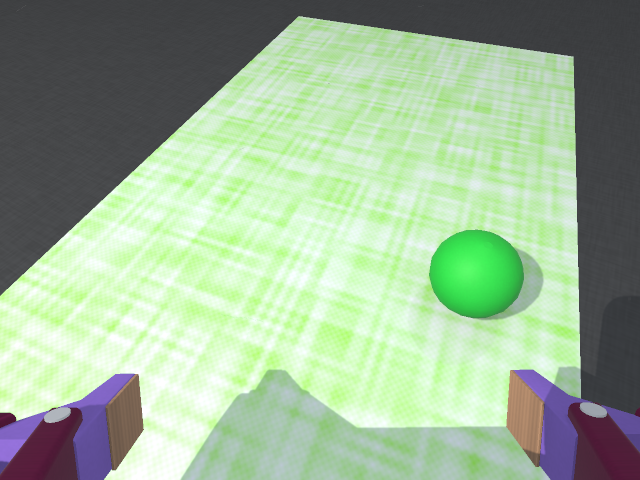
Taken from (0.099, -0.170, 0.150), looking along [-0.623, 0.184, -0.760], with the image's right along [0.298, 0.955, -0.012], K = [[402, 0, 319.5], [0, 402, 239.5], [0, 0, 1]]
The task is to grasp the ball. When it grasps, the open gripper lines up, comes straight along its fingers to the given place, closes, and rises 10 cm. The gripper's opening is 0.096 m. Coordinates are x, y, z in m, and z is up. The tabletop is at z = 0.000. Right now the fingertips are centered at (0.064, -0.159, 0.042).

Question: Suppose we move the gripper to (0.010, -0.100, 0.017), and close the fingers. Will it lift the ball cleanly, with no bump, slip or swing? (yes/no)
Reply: yes

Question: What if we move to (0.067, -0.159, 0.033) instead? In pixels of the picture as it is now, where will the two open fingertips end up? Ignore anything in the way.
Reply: (153, 423) and (502, 420)

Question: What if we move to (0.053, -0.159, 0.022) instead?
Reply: (162, 389) and (465, 386)

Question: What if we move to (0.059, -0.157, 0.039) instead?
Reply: (152, 384) and (497, 381)

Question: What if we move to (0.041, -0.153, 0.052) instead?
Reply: (152, 302) and (491, 298)

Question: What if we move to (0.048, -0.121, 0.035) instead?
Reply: (272, 324) and (573, 321)

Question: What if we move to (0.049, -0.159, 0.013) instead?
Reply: (171, 389) and (452, 386)
